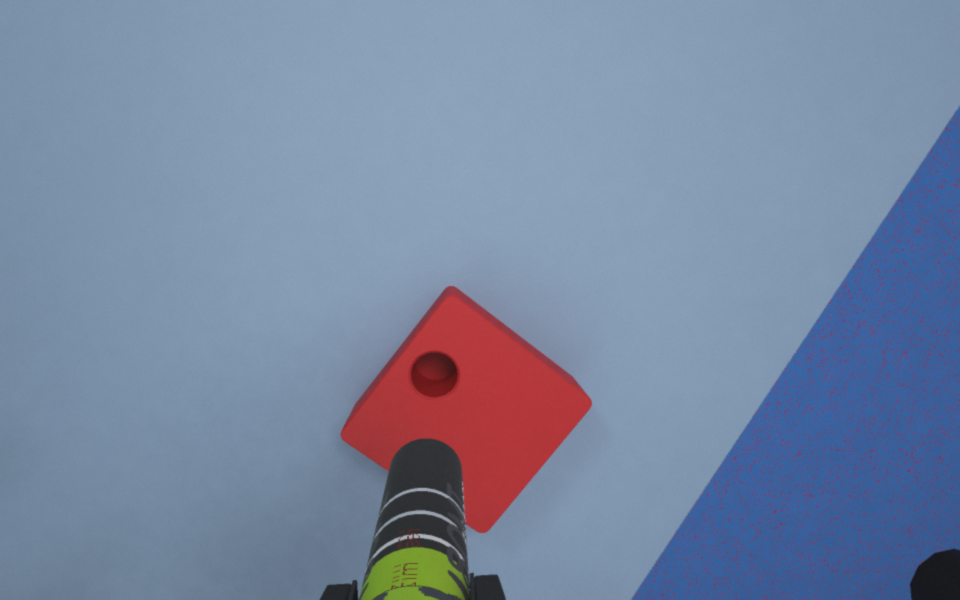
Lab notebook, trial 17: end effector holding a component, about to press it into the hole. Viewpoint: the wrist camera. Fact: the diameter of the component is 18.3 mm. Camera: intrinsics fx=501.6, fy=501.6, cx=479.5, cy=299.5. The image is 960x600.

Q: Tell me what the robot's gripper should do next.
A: It's lined up and straight, so guide it straight in.
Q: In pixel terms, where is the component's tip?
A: (425, 471)
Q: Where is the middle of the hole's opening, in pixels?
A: (434, 375)
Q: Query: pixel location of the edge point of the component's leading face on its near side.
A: (428, 437)
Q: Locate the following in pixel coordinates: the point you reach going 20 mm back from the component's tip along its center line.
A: (422, 518)
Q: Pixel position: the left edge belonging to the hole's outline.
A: (410, 373)
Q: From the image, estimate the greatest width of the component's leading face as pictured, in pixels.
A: 73
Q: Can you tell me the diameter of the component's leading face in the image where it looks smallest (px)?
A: 67
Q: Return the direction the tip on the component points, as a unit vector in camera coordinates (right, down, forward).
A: [-0.07, -0.15, 0.99]
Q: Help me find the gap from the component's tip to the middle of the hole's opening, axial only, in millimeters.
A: 79.4
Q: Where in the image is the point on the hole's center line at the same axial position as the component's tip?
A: (425, 471)
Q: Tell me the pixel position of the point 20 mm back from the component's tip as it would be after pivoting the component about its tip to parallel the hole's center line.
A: (421, 518)
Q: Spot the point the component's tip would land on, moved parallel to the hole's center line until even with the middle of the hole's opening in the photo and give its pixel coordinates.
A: (434, 375)
